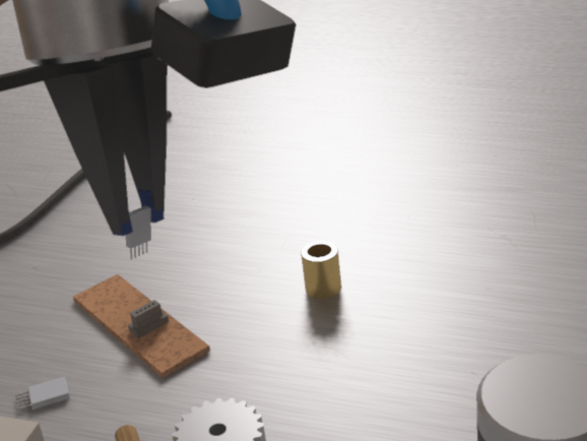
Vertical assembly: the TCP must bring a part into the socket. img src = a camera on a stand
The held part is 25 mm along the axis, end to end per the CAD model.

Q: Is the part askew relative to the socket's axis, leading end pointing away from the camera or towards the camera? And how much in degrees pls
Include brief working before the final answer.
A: Leading end at (139, 255)
20 mm back along its center line: (138, 220)
If it were straight, that would be at (132, 222)
The difference has a component of 1.5 px away from the camera
At about 1.02 px/mm, that's 1.5 / 1.02 = 1.5 mm
Its upper end leans asin(1.5 / 20) = 4° that way, so its leading end points towards the camera
Final answer: 4° towards
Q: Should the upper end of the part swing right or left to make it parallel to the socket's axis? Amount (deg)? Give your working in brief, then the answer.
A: Leading end at (139, 255)
20 mm back along its center line: (138, 220)
If it were straight, that would be at (132, 222)
The difference has a component of 6.4 px right
At about 2.03 px/mm, that's 6.4 / 2.03 = 3.2 mm
Its upper end leans asin(3.2 / 20) = 9° that way, so its leading end points left
Final answer: 9° left
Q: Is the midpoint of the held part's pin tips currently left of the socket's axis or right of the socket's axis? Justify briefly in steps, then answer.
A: Leading end at (139, 255), socket at (145, 308)
Gap along the axis ≈ 35.8 mm
Pushed straight in, it lands at (151, 312)
Its miss has a component of 5.4 px right
Scale that way ≈ 1.93 px/mm
Offset = 5.4 / 1.93 = 2.8 mm
Final answer: right
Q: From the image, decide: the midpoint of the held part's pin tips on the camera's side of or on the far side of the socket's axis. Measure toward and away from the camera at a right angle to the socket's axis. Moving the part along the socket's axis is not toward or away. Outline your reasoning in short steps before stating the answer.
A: Leading end at (139, 255), socket at (145, 308)
Gap along the axis ≈ 35.8 mm
Pushed straight in, it lands at (151, 312)
Its miss has a component of 5.3 px towards the camera
Scale that way ≈ 1.1 px/mm
Offset = 5.3 / 1.1 = 4.8 mm
Final answer: camera's side
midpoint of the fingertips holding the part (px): (138, 227)
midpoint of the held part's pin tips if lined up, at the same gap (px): (132, 252)
